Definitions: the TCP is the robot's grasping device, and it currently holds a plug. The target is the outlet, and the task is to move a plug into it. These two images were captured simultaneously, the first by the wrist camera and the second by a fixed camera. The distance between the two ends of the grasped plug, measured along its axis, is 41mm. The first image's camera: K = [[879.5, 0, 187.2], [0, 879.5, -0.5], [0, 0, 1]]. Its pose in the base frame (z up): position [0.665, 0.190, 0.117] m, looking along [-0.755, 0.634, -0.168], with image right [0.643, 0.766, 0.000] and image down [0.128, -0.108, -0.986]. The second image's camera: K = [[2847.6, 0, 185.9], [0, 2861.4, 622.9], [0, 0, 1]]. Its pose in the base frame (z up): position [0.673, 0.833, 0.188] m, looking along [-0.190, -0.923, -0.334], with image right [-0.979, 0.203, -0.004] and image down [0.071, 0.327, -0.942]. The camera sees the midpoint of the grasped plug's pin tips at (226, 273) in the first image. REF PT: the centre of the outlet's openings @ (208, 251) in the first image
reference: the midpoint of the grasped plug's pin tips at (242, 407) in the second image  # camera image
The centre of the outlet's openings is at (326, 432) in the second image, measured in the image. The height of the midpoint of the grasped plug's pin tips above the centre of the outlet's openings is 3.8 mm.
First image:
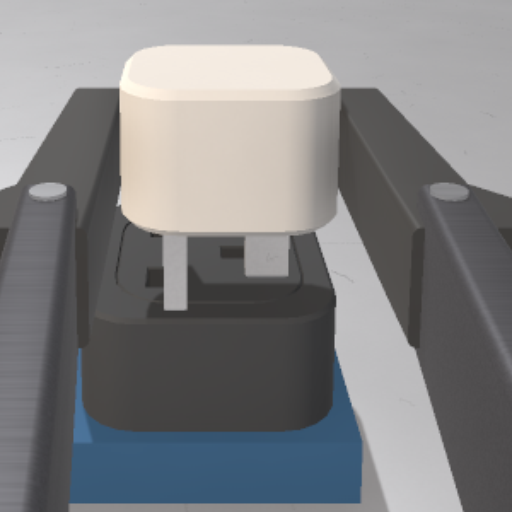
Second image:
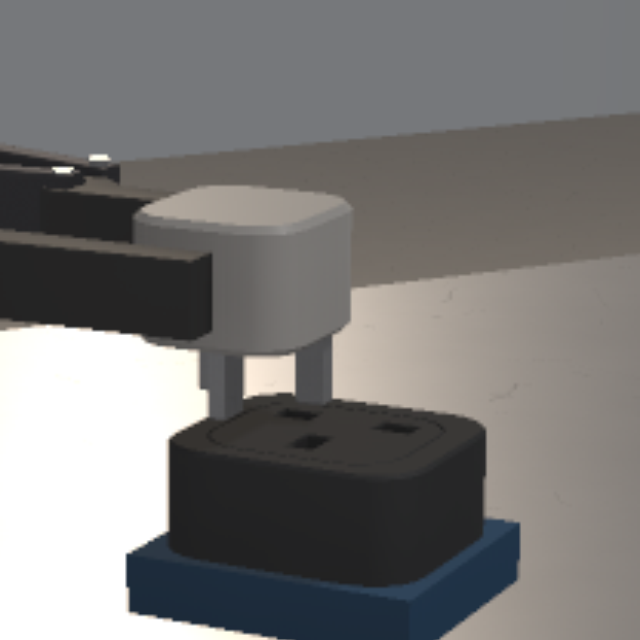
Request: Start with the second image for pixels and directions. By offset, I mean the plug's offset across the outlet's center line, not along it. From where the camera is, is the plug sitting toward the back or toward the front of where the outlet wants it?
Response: back
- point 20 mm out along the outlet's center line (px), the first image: (208, 160)
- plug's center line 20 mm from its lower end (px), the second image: (243, 308)
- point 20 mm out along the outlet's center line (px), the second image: (327, 333)
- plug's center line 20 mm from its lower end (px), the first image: (227, 172)
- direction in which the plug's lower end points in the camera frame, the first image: [0.00, 0.99, 0.17]
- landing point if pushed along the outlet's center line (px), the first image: (226, 292)
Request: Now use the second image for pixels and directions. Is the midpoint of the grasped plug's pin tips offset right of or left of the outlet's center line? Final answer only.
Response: left
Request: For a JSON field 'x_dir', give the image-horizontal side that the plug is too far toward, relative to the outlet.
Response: left
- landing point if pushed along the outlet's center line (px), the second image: (242, 425)
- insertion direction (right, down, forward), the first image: [0.00, 0.99, 0.17]
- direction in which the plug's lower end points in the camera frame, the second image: [0.00, 0.94, 0.33]
